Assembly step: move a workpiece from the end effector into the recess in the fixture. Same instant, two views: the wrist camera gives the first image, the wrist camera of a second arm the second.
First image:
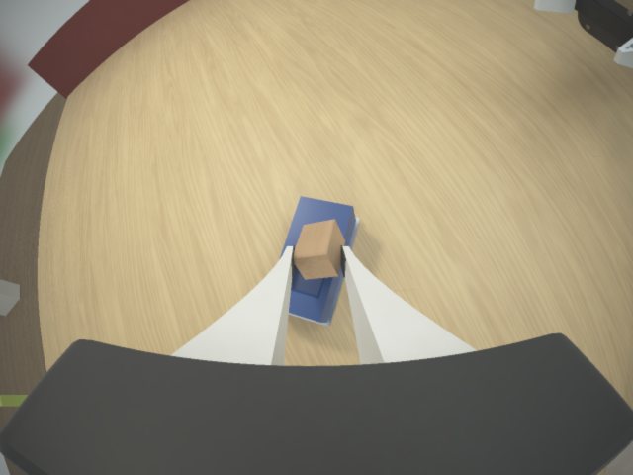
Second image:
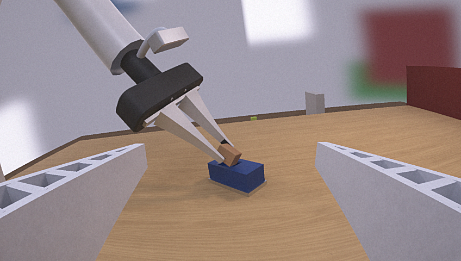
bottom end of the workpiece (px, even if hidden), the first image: (326, 260)
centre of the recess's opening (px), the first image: (307, 269)
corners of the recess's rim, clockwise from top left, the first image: (298, 245), (329, 252), (317, 295), (286, 286)
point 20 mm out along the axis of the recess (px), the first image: (300, 263)
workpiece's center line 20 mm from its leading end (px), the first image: (314, 238)
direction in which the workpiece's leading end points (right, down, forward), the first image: [0.40, 0.71, 0.58]
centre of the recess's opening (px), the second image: (228, 162)
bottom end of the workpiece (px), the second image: (225, 160)
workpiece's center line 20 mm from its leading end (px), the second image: (231, 149)
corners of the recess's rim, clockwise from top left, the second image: (217, 163), (227, 158), (240, 162), (230, 167)
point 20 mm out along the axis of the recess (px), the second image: (227, 151)
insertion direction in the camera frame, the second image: [0.12, 0.96, 0.25]
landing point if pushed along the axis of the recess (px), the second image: (226, 166)
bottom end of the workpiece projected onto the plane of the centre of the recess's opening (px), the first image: (329, 264)
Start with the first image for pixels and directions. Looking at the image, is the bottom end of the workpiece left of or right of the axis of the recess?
right
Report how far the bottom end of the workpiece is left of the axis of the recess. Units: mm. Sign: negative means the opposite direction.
-14.8
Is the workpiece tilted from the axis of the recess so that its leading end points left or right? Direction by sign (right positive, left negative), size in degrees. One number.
+12
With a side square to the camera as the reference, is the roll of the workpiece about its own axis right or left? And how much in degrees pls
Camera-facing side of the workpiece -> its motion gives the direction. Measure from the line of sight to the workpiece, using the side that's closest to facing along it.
left, 31°
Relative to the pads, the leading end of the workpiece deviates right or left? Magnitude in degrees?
right, 23°
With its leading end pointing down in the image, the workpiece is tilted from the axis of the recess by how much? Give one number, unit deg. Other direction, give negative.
+30
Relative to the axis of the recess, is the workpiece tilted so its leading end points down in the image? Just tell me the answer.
yes
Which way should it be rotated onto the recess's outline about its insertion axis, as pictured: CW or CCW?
CW
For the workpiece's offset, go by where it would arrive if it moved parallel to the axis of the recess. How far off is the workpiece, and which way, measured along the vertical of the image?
3.0 mm toward the top
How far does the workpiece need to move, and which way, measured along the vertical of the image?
3.0 mm toward the bottom
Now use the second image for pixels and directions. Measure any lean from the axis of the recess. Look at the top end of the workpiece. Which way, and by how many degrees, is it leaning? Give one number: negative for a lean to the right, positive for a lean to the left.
-32°
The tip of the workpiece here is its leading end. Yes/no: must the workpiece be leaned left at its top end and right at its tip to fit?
yes
